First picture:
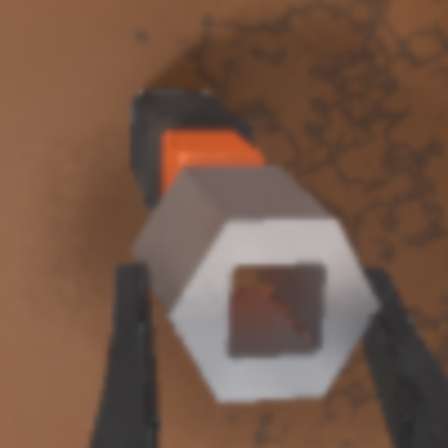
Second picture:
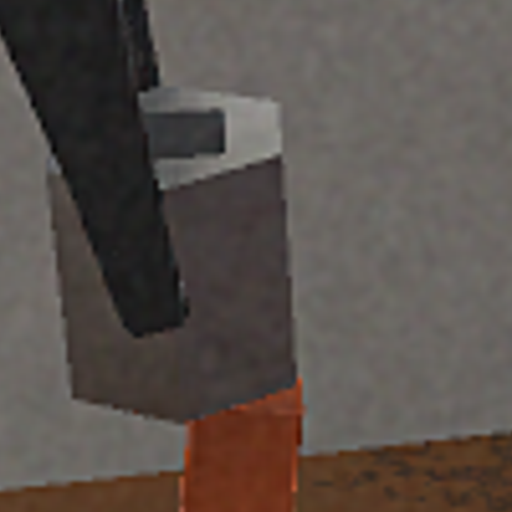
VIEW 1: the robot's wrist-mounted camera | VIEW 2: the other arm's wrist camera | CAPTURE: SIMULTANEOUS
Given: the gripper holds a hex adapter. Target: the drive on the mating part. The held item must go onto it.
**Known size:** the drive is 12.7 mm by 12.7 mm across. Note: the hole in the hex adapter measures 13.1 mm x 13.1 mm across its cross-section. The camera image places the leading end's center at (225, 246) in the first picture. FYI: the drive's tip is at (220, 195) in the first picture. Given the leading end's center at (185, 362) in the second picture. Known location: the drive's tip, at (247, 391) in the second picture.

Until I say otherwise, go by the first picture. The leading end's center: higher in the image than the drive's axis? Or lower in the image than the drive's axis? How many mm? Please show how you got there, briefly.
Leading end at (225, 246), drive at (220, 195)
Gap along the axis ≈ 3.0 mm
Pushed straight on, it lands at (223, 243)
Its miss has a component of 48.4 px toward the bottom of the picture
Scale that way ≈ 6.59 px/mm
Offset = 48.4 / 6.59 = 7.3 mm
Answer: 7.3 mm lower
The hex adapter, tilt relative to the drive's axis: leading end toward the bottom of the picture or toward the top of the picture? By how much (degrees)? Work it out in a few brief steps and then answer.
Leading end at (225, 246)
20 mm back along its center line: (261, 291)
If it were straight, that would be at (240, 270)
The difference has a component of 22.1 px toward the bottom of the picture
At about 7.25 px/mm, that's 22.1 / 7.25 = 3.0 mm
Its back end leans asin(3.0 / 20) = 9° that way, so its leading end points toward the top of the picture
Answer: 9° up
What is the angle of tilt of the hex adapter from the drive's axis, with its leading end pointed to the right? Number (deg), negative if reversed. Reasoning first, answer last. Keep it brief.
Leading end at (225, 246)
20 mm back along its center line: (261, 291)
If it were straight, that would be at (240, 270)
The difference has a component of 21.2 px to the right
At about 7.31 px/mm, that's 21.2 / 7.31 = 2.9 mm
Its back end leans asin(2.9 / 20) = 8° that way, so its leading end points to the left
Answer: -8
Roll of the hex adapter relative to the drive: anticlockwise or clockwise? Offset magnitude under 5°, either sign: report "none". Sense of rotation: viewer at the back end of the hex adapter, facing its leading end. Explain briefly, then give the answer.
Across its leading end, its midline runs from (135, 249) to (312, 243)
Matched to the drive, that would run from (135, 249) to (312, 244)
So it's rolled about 0°
Answer: none
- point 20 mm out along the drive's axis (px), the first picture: (234, 213)
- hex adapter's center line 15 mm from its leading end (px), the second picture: (174, 242)
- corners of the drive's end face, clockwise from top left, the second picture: (192, 367), (301, 376), (304, 416), (190, 406)
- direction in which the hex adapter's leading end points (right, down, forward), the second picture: [0.16, 0.86, 0.49]
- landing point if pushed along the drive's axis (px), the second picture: (182, 387)
